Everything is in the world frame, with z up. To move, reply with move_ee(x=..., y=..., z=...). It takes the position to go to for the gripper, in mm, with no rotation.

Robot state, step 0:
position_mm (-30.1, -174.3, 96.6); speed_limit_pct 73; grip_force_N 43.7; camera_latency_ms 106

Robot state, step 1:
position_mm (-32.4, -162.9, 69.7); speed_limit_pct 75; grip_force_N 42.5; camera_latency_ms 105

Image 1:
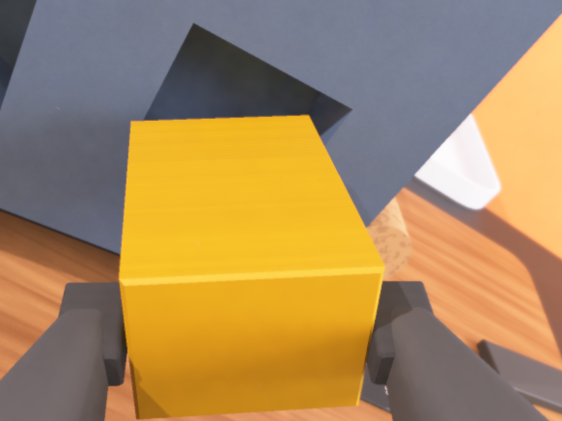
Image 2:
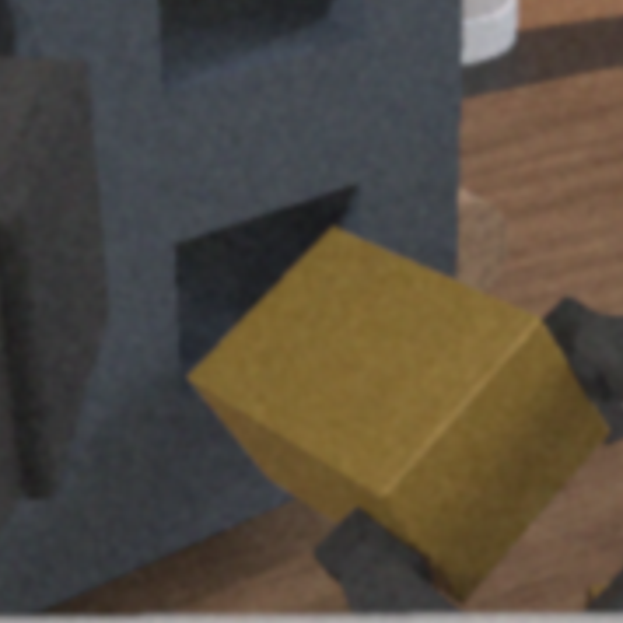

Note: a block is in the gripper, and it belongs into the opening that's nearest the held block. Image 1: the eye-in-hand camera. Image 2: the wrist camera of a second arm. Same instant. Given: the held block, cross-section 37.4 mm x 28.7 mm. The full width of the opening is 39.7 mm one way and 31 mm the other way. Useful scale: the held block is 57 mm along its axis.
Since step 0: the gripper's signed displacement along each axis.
(-2.3, 11.4, -26.9)

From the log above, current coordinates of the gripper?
(-32.4, -162.9, 69.7)
